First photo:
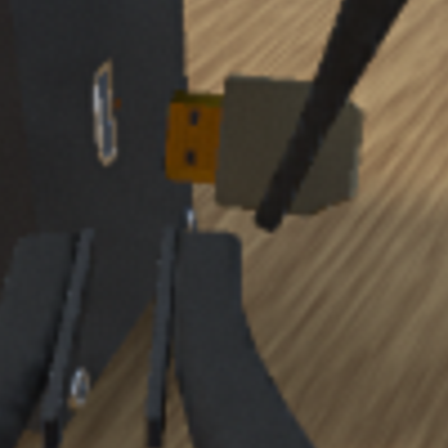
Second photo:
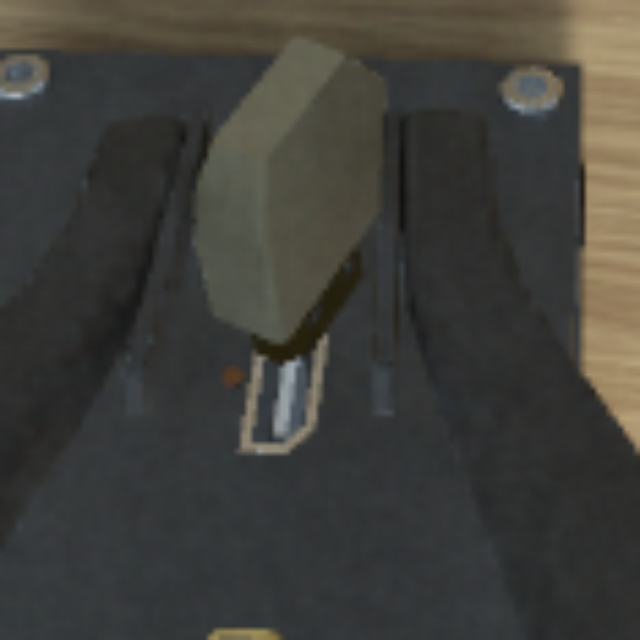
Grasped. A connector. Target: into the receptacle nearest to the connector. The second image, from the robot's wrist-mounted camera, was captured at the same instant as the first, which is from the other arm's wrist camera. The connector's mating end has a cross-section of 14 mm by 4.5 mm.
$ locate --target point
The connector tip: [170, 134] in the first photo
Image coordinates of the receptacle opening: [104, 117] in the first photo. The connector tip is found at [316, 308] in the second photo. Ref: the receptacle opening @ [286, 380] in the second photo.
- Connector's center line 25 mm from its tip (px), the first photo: [327, 150]
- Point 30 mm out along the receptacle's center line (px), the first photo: [284, 134]
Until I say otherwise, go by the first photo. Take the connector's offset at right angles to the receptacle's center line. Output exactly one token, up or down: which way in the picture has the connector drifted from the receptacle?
down
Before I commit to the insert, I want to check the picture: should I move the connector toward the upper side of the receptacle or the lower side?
Move it toward the upper side in the picture.
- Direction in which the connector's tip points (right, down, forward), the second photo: [0.05, 0.64, 0.77]
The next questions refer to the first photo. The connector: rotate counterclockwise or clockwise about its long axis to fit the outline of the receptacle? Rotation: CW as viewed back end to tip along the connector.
Counterclockwise
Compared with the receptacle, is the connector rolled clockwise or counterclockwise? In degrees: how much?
Clockwise, 24 degrees
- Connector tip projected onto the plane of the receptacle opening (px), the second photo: [329, 383]
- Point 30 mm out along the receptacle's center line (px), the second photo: [247, 190]
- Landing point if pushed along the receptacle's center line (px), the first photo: [94, 126]
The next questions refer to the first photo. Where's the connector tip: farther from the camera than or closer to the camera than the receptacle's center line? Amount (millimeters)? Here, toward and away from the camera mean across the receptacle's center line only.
Closer, 3.9 mm
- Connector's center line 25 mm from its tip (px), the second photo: [286, 134]
